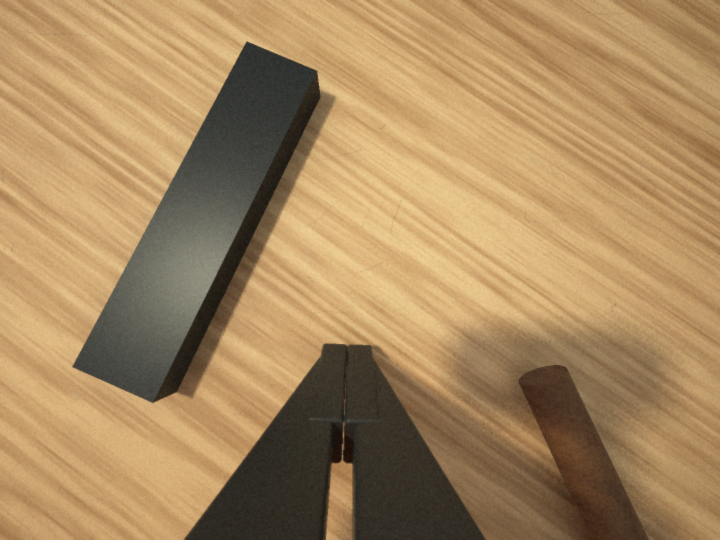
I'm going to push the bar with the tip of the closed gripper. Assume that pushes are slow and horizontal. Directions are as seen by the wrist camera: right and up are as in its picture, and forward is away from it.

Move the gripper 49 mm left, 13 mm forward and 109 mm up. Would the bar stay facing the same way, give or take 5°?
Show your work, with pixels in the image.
The push goes from [346, 359] to [226, 83].
In the image, it goes mostly up.
The center of mass is at [212, 214]. Projected to the push's height, it's at [215, 217].
The push's line passes right of the center of mass.
Pushing up, right of the center of mass, turns it counterclockwise.
Answer: No.

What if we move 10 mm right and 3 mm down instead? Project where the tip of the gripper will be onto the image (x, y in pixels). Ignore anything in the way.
[374, 368]

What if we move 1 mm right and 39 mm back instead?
[345, 401]

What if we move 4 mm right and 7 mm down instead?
[357, 379]
